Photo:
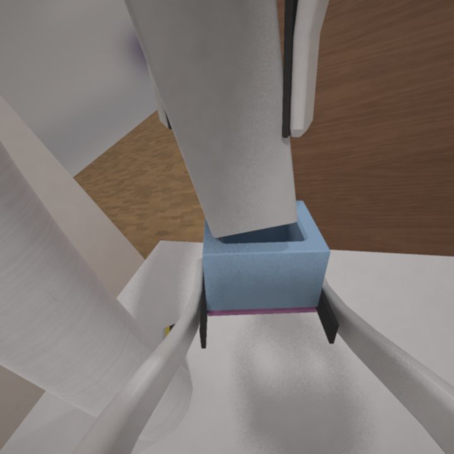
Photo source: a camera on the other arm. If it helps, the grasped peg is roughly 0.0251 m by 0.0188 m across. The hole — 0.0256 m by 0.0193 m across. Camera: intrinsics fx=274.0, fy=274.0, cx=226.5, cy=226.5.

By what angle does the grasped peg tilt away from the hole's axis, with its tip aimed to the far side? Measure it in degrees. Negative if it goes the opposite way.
8
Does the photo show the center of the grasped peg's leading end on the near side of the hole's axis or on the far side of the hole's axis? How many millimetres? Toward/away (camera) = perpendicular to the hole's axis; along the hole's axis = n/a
2.7 mm to the near side
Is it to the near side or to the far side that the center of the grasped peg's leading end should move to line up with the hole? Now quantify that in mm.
2.7 mm to the far side
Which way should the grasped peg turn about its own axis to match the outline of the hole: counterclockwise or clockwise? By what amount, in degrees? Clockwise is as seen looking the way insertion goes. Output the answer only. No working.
1° counterclockwise
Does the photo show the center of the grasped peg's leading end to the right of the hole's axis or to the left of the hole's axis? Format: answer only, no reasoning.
left
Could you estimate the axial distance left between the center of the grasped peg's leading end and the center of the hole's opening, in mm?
6.4
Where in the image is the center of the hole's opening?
(259, 223)
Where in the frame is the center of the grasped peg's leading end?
(251, 210)
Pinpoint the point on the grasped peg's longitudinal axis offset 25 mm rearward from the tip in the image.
(233, 134)
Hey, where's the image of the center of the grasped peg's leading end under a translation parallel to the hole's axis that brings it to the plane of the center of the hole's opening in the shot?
(251, 227)
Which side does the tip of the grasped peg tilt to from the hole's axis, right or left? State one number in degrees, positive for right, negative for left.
12
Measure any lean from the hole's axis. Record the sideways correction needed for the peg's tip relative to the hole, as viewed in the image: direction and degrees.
Left, 12°
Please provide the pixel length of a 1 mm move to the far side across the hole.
1.6
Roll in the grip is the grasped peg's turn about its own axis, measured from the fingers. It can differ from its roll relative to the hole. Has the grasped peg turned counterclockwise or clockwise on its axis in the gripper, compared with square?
counterclockwise
